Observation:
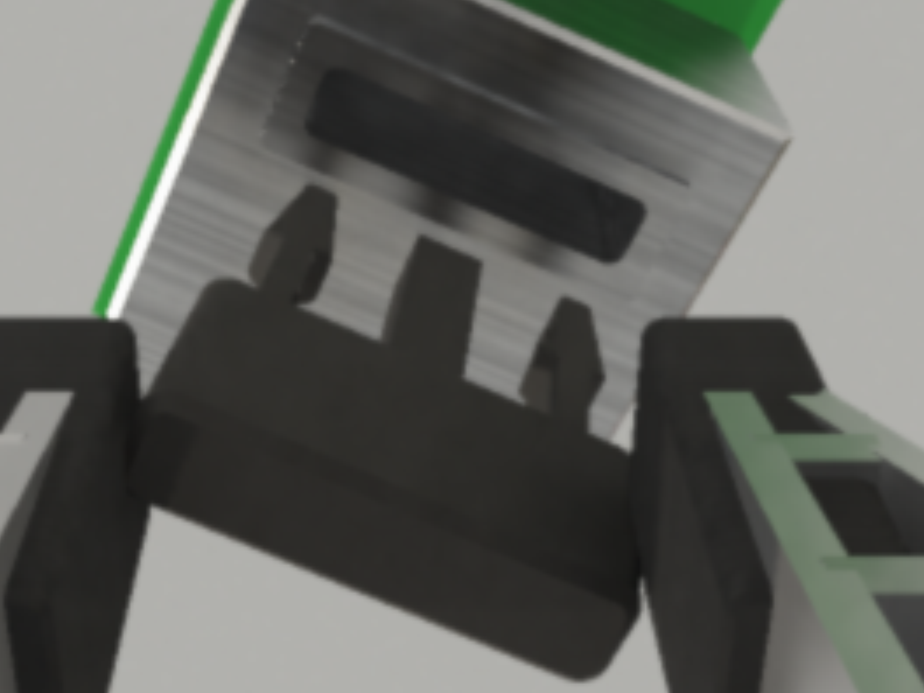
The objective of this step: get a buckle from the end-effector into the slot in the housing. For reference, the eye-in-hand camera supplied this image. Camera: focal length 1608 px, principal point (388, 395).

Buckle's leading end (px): (438, 271)
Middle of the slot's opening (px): (477, 168)
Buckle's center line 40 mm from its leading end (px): (384, 516)
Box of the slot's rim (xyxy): [298, 61, 653, 269]
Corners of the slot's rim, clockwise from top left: (329, 61), (653, 205), (616, 269), (298, 131)
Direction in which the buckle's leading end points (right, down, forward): [0.11, -0.46, 0.88]
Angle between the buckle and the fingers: 6.8°
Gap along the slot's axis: 6.7 mm
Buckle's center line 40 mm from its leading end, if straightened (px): (434, 530)
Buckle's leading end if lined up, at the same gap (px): (478, 197)
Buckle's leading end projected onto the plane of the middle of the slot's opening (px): (439, 240)
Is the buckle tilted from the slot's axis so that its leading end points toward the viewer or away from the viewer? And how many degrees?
Away, 1.4°
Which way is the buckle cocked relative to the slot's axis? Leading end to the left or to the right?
Right
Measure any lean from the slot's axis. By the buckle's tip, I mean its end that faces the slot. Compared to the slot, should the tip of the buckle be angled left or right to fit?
Left.
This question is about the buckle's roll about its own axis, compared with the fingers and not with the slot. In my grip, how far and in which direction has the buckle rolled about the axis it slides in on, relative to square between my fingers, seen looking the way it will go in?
23.0° clockwise
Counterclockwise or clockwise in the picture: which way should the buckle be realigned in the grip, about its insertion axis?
counterclockwise
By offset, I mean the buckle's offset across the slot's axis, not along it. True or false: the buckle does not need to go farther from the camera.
True
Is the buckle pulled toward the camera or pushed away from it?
pushed
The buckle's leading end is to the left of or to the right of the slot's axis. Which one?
Left
